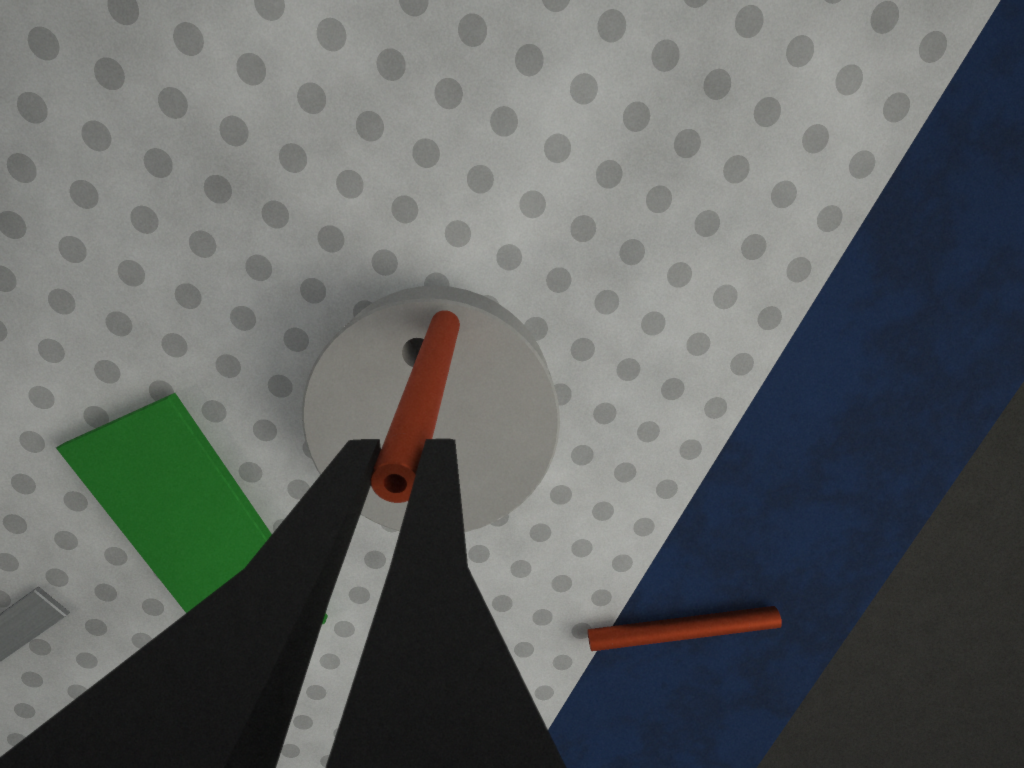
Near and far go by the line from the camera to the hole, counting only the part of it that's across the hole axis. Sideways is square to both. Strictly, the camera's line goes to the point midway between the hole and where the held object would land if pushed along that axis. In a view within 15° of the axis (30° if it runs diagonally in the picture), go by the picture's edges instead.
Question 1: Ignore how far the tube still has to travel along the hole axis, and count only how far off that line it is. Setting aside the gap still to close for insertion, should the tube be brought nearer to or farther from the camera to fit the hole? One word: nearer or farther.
farther
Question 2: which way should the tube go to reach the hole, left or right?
left
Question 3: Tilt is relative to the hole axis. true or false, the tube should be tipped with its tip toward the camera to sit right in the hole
false
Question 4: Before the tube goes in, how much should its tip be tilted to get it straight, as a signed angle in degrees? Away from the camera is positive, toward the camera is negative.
+7.5°
